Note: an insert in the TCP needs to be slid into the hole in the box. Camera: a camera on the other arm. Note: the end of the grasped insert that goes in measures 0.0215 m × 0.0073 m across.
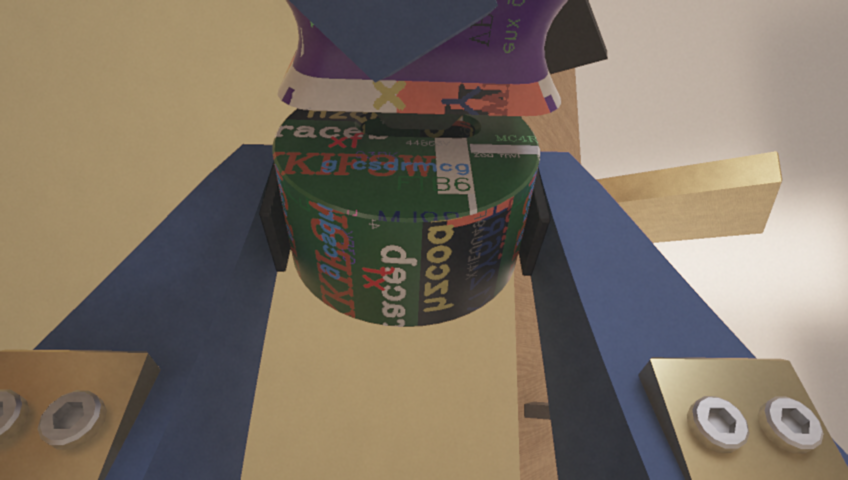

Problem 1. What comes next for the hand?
It's lined up and straight, so guide it straight in.

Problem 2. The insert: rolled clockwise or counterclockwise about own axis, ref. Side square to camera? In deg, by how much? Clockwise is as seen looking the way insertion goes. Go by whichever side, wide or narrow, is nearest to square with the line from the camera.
1 deg counterclockwise
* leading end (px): (418, 123)
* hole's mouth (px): (418, 124)
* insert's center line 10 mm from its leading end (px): (420, 71)
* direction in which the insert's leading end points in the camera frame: [-0.04, 0.74, 0.67]
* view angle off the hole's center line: 61 deg
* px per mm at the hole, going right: 5.3

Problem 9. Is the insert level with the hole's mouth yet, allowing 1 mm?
yes
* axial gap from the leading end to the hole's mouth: 0.1 mm
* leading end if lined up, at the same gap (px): (418, 123)
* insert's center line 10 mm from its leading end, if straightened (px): (420, 71)
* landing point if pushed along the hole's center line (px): (418, 124)
